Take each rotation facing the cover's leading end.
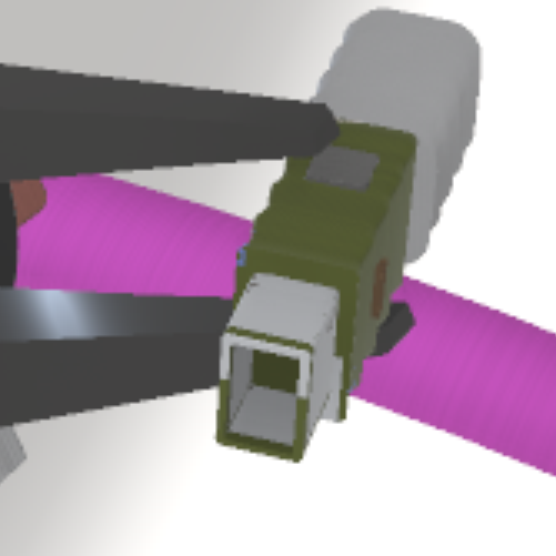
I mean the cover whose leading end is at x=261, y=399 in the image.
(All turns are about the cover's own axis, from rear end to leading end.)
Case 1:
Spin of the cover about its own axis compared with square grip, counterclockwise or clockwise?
clockwise
